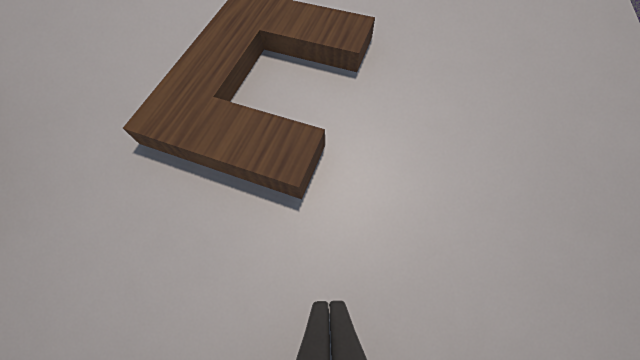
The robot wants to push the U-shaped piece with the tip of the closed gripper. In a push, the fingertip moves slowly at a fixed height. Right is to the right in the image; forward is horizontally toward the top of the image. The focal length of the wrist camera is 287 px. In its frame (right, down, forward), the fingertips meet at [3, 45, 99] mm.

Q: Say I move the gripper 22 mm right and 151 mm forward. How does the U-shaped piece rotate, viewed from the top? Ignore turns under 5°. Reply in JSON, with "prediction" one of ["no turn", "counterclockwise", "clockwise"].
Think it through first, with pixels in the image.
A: The push goes from [329, 309] to [362, 23].
In the image, it goes mostly up.
The center of mass is at [253, 73].
The push's line passes right of the center of mass.
Pushing up, right of the center of mass, turns it counterclockwise.
Answer: {"prediction": "counterclockwise"}

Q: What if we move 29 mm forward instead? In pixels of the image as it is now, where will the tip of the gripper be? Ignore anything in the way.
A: [328, 228]
